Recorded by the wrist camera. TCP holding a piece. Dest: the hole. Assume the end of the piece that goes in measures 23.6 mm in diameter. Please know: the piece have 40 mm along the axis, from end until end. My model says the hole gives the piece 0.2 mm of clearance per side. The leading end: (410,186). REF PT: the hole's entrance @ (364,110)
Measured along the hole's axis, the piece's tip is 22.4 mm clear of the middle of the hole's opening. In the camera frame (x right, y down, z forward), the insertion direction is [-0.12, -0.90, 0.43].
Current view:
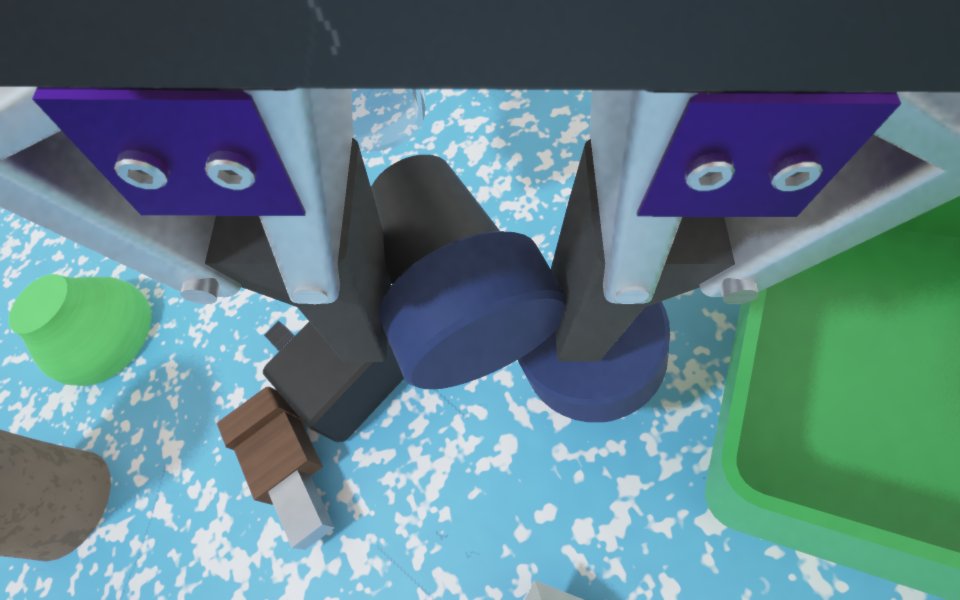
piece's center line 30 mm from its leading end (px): (469,304)
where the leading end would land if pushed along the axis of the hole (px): (404,107)
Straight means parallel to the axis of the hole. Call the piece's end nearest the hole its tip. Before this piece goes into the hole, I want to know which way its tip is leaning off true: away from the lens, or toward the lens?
Away from the lens
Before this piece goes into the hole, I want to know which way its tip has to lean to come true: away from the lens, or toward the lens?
Toward the lens
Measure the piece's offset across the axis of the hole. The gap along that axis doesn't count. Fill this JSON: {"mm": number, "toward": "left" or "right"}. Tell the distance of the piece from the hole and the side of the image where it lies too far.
{"mm": 8.9, "toward": "right"}
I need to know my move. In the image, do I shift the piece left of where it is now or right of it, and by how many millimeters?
Left of it, 8.9 mm
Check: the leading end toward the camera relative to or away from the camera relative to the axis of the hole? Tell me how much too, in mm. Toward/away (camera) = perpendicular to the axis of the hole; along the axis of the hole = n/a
toward, 1.1 mm
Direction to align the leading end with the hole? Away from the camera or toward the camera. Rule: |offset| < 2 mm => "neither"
neither
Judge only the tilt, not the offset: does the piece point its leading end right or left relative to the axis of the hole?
left
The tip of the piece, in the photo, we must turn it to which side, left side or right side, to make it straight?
right
